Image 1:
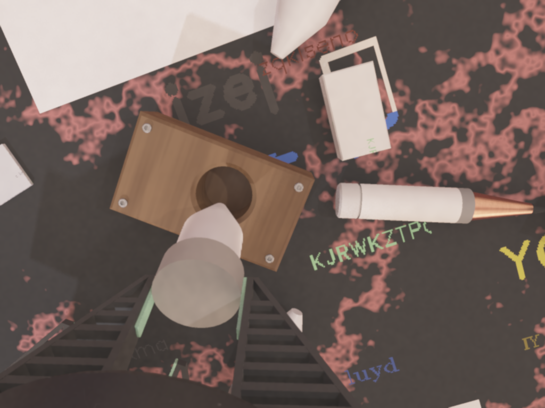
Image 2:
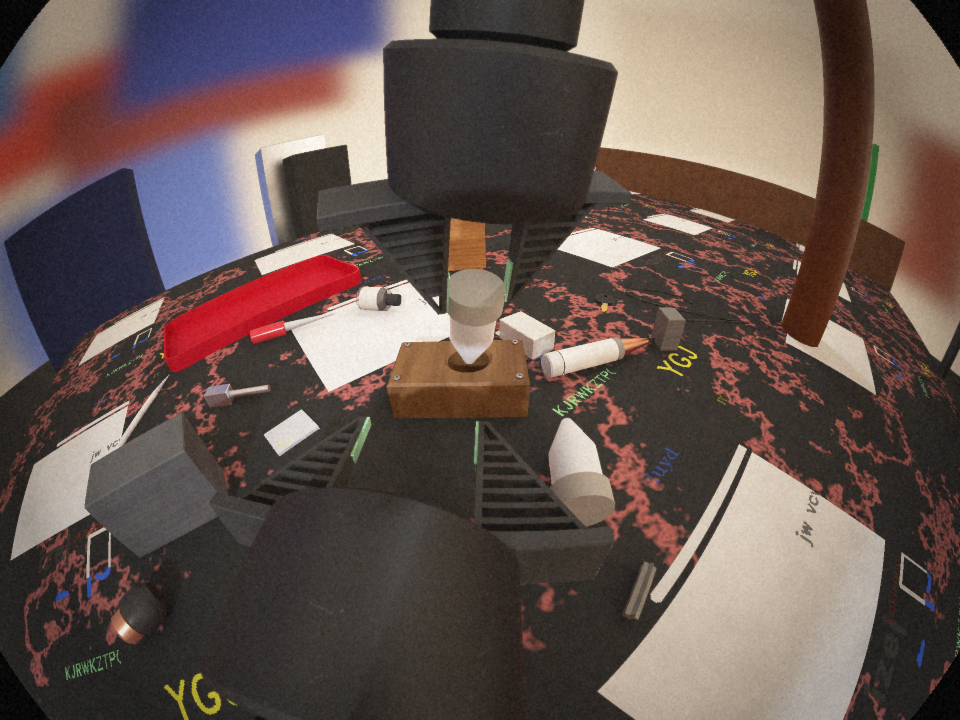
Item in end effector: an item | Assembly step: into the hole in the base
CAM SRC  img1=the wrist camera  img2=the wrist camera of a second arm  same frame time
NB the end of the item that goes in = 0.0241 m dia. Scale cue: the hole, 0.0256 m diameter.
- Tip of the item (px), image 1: (220, 208)
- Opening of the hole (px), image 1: (223, 195)
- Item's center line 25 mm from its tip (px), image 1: (211, 240)
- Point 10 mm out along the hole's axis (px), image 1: (220, 199)
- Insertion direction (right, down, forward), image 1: [0.03, -0.20, 0.98]
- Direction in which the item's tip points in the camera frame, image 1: [0.03, -0.49, 0.87]
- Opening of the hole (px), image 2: (468, 357)
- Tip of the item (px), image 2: (469, 360)
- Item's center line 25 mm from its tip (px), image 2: (471, 331)
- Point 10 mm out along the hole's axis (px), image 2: (467, 344)
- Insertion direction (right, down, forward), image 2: [0.03, 0.81, 0.58]
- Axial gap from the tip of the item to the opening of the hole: 2.3 mm
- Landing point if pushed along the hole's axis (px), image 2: (469, 363)
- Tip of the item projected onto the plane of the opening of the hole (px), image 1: (220, 207)
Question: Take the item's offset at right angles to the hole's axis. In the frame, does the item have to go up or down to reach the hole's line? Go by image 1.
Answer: It has to go up in the frame.
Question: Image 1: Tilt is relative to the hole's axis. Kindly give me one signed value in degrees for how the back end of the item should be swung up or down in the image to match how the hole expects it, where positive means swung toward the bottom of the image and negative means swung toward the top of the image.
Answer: -17.4°
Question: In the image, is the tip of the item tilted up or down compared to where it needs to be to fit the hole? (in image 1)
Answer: up
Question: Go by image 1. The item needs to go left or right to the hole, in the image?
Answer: Right
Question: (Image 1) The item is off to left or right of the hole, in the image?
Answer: Left
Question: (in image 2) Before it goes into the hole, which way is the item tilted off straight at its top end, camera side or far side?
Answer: Camera side
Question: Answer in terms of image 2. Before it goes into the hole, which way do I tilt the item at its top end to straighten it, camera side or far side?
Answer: Far side
